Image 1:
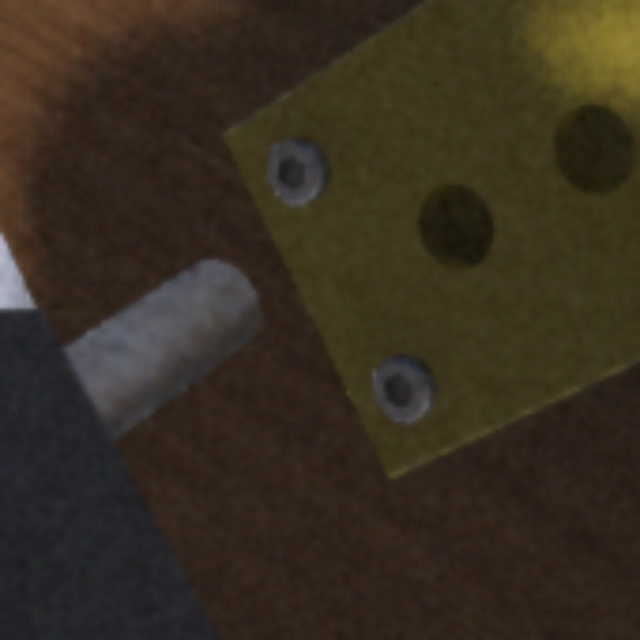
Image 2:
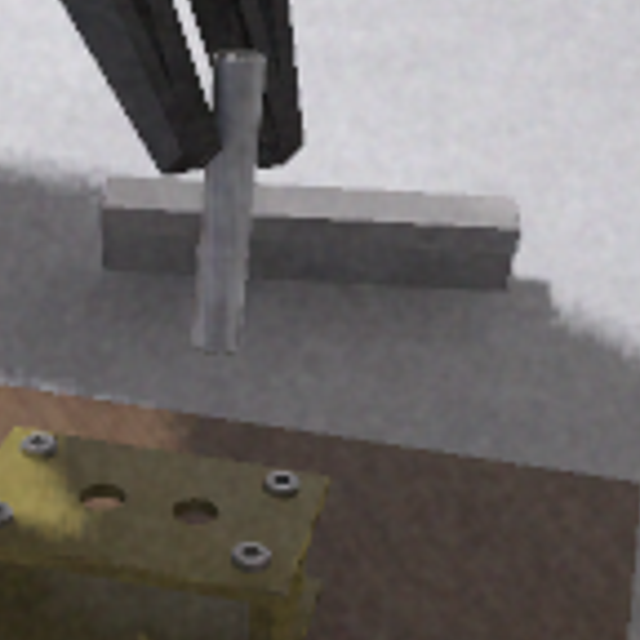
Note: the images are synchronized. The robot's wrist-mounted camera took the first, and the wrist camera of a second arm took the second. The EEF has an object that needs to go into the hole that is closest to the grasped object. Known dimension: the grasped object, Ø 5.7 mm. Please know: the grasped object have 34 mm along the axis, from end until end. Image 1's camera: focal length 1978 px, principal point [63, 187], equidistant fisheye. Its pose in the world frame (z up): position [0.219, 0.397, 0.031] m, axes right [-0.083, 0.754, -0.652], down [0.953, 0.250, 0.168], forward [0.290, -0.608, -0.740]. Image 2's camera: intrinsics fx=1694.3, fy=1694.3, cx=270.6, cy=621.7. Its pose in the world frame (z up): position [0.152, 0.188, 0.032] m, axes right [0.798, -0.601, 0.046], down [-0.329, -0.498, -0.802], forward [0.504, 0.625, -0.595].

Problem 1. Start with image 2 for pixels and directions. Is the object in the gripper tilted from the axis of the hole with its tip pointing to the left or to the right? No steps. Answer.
left

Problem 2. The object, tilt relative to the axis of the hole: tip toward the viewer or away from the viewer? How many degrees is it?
toward, 8.7°

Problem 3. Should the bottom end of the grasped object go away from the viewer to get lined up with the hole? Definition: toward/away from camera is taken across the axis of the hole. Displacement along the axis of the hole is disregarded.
yes

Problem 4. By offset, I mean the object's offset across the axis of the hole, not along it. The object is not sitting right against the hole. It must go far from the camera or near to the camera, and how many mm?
Far from the camera, by 1 mm.
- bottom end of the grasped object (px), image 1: [223, 302]
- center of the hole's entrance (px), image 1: [456, 227]
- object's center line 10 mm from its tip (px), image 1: [129, 366]
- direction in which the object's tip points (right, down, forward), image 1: [0.59, -0.32, 0.74]
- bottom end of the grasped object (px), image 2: [214, 346]
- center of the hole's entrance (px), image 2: [195, 511]
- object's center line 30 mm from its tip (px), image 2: [237, 86]
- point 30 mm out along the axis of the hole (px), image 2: [200, 295]
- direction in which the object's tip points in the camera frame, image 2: [-0.10, 0.88, 0.46]
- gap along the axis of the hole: 2.4 cm
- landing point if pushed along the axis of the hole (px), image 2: [210, 517]
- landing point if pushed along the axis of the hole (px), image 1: [427, 228]

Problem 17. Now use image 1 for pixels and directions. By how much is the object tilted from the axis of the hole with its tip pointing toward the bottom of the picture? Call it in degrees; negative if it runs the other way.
-9.3

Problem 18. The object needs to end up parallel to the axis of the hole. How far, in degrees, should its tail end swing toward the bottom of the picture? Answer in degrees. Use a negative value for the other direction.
-9.3
